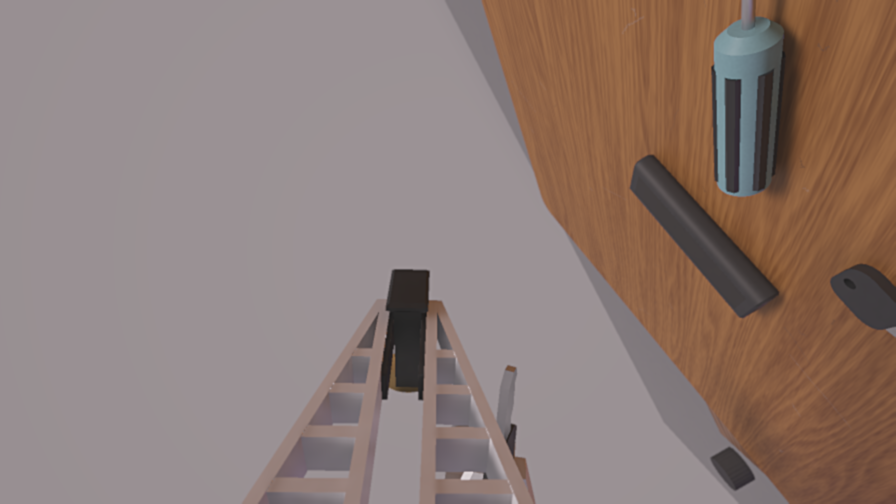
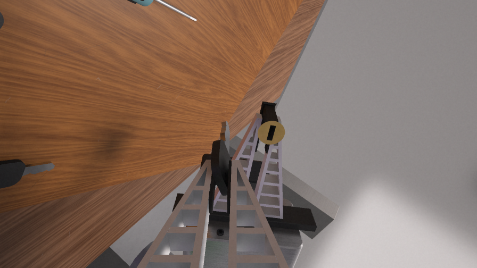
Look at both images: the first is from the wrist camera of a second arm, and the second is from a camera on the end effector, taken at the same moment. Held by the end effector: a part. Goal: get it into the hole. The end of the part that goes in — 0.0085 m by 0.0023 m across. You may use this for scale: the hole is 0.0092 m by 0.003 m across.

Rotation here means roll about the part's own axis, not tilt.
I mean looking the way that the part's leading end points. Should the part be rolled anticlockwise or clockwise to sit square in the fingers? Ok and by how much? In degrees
15° clockwise
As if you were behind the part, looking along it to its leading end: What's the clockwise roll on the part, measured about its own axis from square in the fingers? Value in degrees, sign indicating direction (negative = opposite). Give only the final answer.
-15
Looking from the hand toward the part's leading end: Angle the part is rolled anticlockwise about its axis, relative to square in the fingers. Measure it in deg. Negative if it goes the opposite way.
15
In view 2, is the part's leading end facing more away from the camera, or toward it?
Away
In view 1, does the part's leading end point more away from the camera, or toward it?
Toward
